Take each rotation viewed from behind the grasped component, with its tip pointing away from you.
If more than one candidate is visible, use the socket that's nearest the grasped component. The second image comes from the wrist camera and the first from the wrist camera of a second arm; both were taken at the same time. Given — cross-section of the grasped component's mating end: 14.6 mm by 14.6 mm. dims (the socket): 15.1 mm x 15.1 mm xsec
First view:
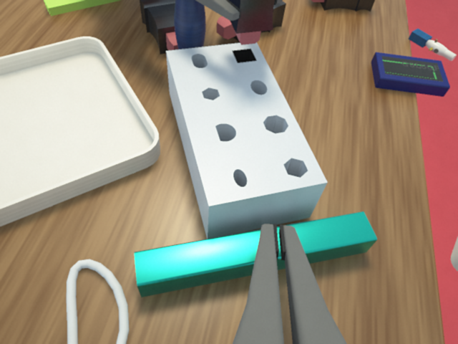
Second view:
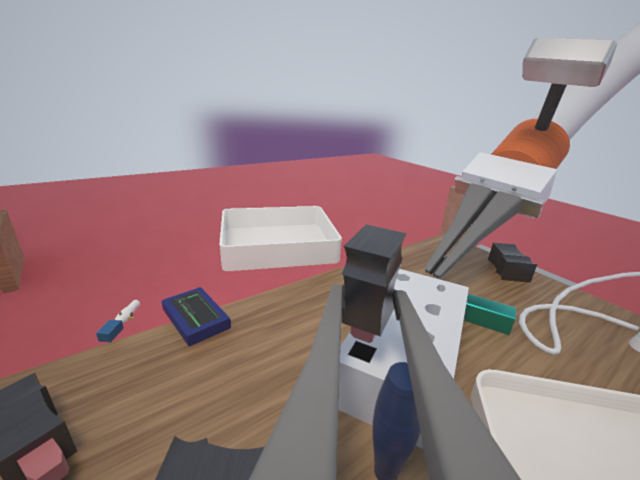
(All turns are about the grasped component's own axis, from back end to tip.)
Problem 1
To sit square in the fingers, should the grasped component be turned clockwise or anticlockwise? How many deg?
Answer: 22.1° anticlockwise
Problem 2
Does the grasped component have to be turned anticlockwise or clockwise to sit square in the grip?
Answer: Anticlockwise
